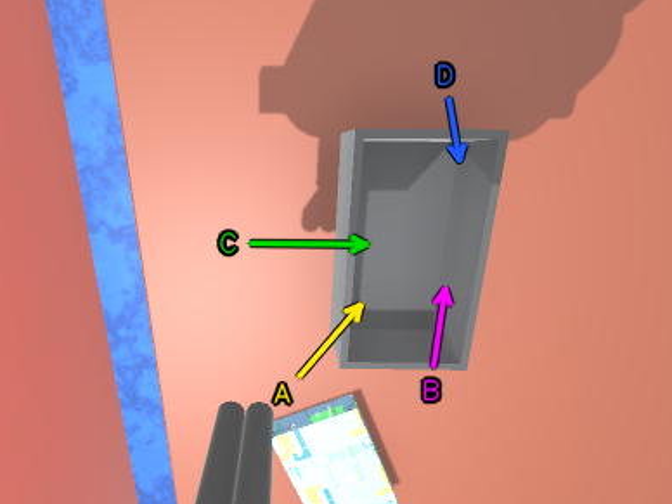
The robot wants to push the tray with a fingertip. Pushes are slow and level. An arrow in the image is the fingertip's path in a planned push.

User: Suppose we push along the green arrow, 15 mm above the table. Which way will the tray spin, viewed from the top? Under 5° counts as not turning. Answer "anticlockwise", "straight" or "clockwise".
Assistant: straight
